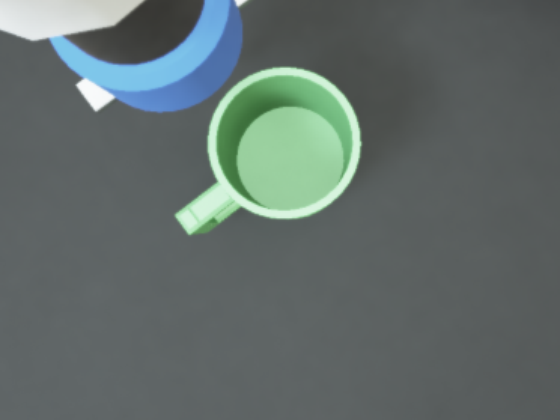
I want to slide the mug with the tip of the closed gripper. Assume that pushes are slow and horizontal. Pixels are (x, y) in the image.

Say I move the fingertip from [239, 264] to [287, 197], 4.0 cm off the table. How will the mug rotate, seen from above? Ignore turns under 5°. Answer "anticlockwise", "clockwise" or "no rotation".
anticlockwise
